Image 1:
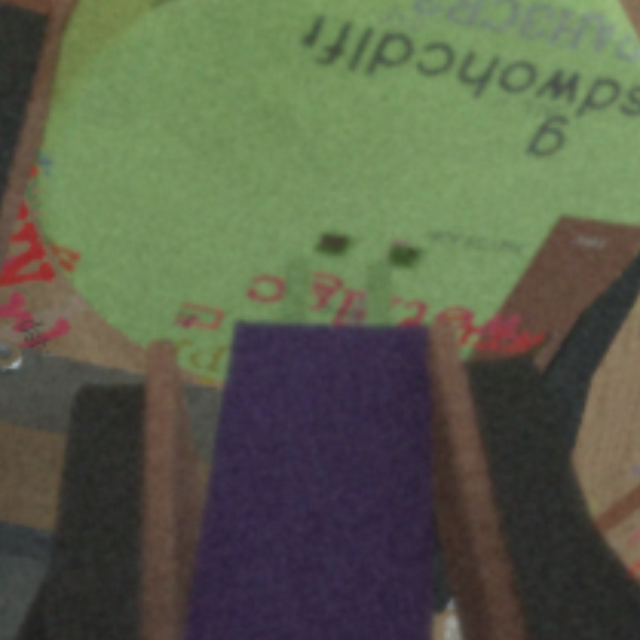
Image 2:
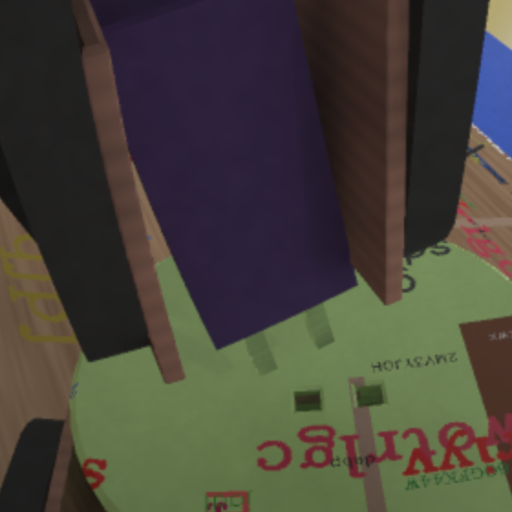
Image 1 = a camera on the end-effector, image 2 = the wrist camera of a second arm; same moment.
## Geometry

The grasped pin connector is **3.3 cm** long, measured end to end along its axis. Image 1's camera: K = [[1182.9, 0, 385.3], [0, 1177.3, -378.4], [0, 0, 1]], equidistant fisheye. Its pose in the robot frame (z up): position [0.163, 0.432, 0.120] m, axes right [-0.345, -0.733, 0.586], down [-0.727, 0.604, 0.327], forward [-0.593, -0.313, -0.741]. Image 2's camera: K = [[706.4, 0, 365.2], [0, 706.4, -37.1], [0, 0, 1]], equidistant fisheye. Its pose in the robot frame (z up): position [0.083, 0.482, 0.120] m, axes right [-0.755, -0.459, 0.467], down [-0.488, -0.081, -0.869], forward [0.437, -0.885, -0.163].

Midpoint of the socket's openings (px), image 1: (369, 253)
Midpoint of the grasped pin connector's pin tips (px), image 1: (340, 268)
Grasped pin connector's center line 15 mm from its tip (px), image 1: (327, 452)
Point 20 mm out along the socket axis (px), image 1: (409, 494)
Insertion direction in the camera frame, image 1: [-0.12, -0.28, 0.95]
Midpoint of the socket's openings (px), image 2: (338, 396)
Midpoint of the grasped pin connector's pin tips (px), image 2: (294, 353)
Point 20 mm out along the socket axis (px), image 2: (327, 218)
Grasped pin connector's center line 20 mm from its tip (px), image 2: (228, 164)
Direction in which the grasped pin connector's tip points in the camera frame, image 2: [0.15, 0.92, 0.37]
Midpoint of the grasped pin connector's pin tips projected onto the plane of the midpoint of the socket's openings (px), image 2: (297, 380)
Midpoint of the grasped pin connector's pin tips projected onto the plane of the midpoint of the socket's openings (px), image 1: (335, 226)

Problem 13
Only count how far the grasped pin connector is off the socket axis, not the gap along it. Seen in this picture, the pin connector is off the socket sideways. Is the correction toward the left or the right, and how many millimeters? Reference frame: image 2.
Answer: Toward the right, 3.2 mm

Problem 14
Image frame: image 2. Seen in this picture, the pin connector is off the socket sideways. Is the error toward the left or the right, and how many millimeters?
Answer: Toward the left, 3.2 mm

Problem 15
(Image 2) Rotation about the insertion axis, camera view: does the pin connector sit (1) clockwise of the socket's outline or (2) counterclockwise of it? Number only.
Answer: 2

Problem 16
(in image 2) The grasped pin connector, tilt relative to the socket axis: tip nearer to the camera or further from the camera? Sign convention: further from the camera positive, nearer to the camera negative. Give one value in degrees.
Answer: 1

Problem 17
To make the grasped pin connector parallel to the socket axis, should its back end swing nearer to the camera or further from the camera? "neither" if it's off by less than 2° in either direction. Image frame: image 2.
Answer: neither

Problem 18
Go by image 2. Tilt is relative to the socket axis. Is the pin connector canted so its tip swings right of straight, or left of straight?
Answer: Right

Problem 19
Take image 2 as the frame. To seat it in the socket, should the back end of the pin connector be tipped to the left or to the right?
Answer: right

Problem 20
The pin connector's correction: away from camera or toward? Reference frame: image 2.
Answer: Toward the camera.

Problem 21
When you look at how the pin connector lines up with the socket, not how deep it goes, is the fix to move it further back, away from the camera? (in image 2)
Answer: No
